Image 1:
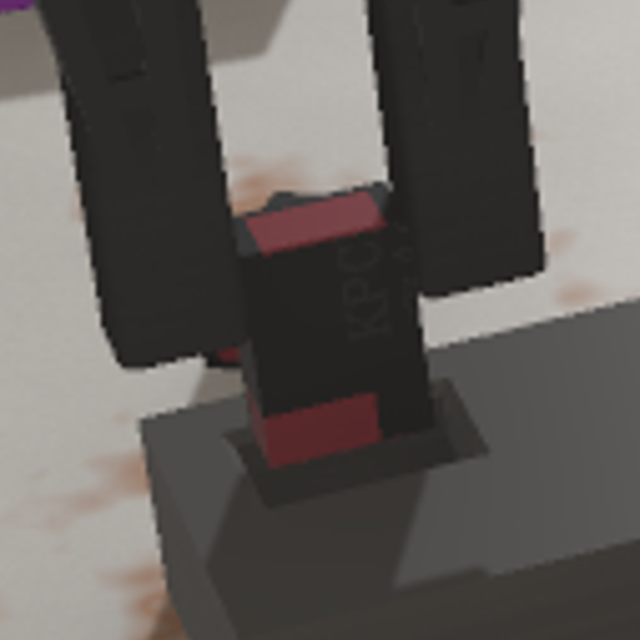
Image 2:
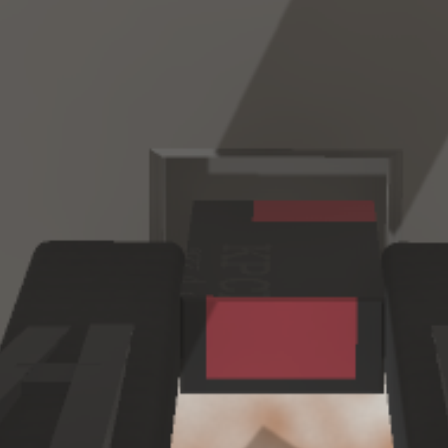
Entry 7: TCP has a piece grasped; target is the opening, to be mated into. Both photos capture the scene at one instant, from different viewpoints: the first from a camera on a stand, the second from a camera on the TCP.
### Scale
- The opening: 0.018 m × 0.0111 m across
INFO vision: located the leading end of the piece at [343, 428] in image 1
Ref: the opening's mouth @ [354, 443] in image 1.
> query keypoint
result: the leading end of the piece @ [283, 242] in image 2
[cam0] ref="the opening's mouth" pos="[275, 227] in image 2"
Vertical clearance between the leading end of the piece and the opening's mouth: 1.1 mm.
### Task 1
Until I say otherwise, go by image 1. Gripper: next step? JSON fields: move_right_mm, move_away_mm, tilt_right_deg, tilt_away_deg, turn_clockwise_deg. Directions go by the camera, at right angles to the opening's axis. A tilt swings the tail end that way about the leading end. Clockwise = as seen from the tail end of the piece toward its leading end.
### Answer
{"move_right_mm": 0.8, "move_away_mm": -0.7, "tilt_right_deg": 0, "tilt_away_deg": 0, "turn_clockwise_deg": 0}
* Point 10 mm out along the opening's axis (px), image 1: [339, 341]
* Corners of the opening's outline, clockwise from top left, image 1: [233, 436], [440, 386], [476, 450], [265, 502]
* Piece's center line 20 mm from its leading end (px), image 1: [312, 222]
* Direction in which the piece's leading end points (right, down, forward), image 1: [0.06, 0.84, 0.54]
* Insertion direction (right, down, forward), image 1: [0.06, 0.84, 0.54]
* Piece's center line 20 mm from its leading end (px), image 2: [282, 344]
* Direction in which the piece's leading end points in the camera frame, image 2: [-0.01, -0.22, 0.98]
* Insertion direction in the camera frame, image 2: [-0.01, -0.22, 0.98]
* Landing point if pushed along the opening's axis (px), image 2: [283, 237]
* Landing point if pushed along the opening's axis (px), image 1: [344, 440]
